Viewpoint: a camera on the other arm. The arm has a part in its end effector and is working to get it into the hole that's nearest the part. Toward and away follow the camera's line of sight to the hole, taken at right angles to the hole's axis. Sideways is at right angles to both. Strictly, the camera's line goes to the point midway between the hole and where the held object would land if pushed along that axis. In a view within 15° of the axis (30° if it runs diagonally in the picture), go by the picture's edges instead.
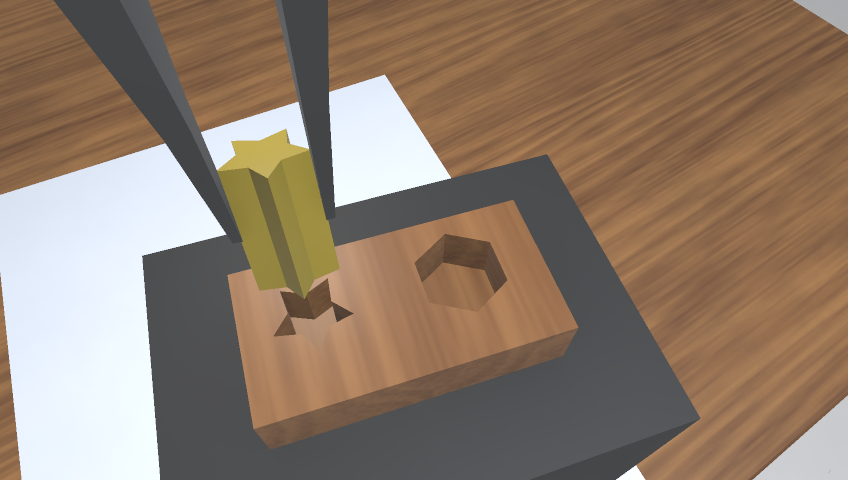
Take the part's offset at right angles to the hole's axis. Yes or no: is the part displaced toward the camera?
No

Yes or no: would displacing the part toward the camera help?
Yes

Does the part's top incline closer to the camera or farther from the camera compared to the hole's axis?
farther

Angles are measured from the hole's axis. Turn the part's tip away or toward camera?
away
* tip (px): (298, 271)
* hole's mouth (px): (311, 313)
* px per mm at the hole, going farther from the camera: 2.2
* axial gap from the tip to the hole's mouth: 24 mm
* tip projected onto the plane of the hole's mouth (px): (307, 300)
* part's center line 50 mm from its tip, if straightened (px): (271, 190)
